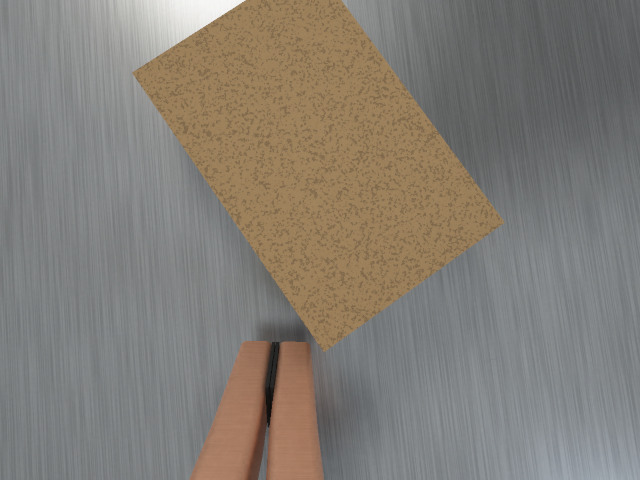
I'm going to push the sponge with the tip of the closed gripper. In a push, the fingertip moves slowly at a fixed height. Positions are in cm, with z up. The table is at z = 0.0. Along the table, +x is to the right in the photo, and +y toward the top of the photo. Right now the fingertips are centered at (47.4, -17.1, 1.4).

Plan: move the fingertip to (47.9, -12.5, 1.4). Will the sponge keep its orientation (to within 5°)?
No

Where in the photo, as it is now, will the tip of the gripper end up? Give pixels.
(294, 206)
